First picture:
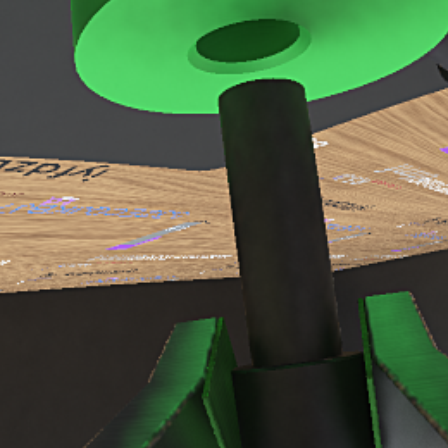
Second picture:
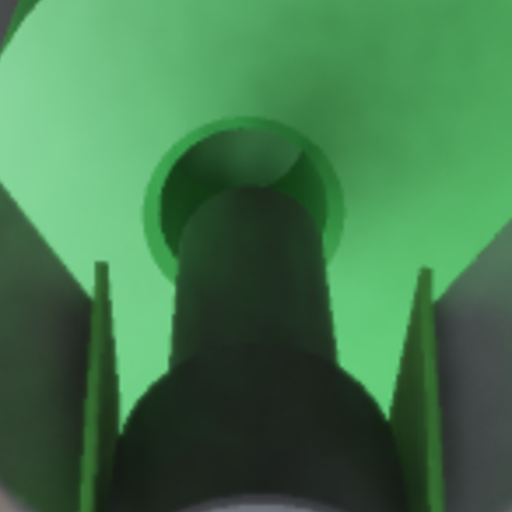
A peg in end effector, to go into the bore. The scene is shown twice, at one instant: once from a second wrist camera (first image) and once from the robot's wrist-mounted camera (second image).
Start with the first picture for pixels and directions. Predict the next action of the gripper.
It's lined up and straight, so slide it straight in.
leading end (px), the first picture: [261, 95]
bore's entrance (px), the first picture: [249, 48]
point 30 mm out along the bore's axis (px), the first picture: [274, 193]
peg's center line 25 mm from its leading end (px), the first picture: [278, 220]
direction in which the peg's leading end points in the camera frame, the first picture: [-0.13, -0.99, -0.02]
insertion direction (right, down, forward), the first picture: [-0.16, -0.99, -0.03]
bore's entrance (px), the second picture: [243, 217]
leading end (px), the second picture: [251, 257]
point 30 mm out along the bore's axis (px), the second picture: [253, 320]
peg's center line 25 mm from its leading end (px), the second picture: [253, 347]
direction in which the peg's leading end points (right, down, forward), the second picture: [0.01, -0.51, 0.86]
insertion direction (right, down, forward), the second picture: [-0.02, -0.52, 0.86]
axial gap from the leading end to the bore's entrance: 9.9 mm
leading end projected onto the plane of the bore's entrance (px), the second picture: [248, 226]
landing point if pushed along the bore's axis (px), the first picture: [253, 50]
